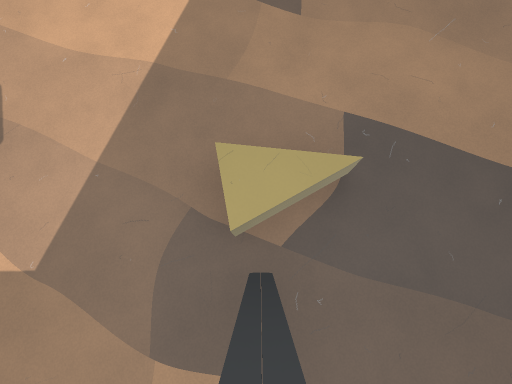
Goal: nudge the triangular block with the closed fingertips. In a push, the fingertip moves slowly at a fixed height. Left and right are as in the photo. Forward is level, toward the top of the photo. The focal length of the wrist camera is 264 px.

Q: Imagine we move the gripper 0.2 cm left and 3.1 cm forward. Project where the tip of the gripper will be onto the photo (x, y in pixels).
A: (254, 199)

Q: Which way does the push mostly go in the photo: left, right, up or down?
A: up

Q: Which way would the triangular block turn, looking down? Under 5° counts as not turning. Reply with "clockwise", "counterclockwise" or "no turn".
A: clockwise
